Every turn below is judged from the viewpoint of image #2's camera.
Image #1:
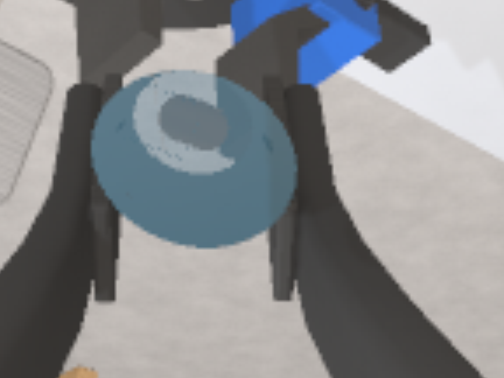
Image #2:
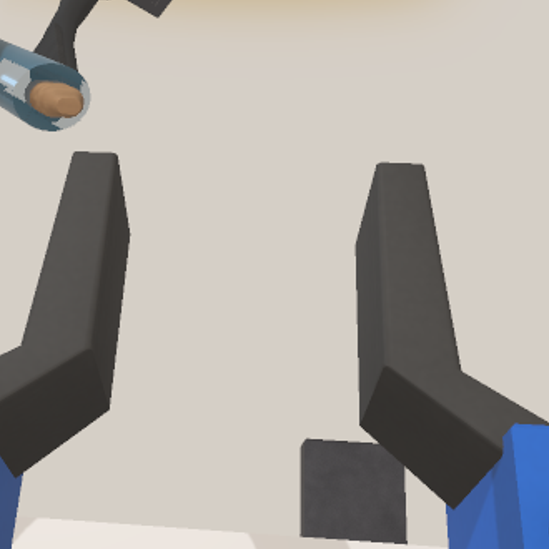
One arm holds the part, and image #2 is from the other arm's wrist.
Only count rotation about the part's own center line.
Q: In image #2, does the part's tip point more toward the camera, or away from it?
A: toward
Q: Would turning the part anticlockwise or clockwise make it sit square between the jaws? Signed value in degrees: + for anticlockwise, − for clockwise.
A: -21
